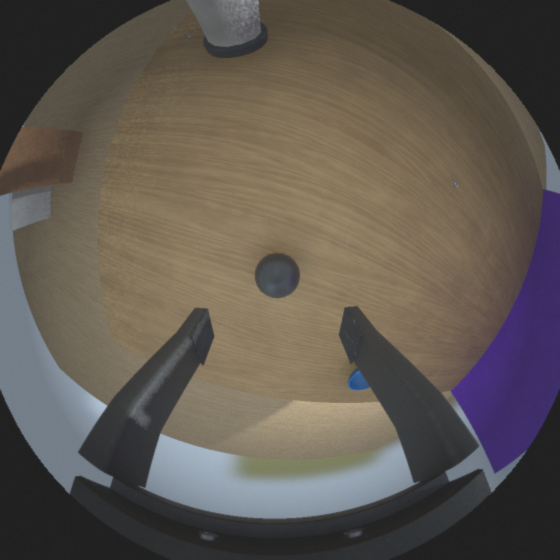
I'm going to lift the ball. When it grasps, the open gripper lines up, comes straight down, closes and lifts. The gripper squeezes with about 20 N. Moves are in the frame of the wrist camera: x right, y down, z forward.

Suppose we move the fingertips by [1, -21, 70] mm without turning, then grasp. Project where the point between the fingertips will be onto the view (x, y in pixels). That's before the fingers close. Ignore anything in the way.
[278, 286]

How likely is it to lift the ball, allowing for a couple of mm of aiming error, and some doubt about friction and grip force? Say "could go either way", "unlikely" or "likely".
unlikely

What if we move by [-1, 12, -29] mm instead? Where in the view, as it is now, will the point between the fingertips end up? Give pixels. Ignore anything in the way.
[273, 359]
